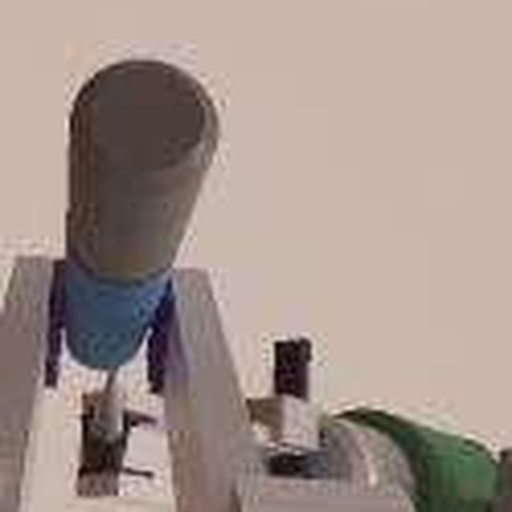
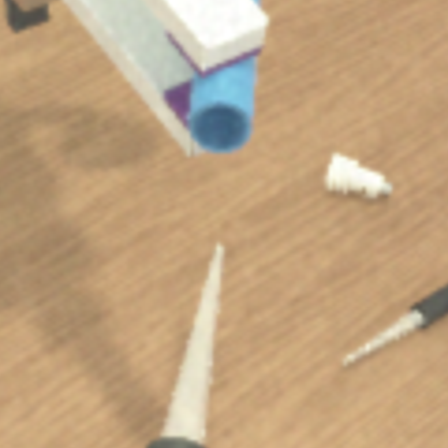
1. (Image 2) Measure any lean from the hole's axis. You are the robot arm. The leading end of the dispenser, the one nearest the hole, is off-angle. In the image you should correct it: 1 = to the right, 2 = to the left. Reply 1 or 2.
2

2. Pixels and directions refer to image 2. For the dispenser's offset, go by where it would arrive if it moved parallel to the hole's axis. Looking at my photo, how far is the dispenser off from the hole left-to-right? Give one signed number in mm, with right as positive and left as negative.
+2.0 mm

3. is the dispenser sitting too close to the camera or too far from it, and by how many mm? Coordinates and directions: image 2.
too close to the camera, 4.0 mm

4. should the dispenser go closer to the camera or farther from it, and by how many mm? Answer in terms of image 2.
farther from the camera, 4.0 mm

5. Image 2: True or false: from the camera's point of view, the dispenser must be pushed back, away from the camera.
True

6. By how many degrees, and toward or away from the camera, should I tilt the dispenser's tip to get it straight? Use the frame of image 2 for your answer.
2 degrees, toward the camera.

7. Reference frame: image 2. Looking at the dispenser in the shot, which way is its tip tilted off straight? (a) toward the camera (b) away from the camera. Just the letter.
b

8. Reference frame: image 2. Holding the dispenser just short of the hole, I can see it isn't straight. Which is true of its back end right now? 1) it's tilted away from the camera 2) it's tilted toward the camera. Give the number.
2
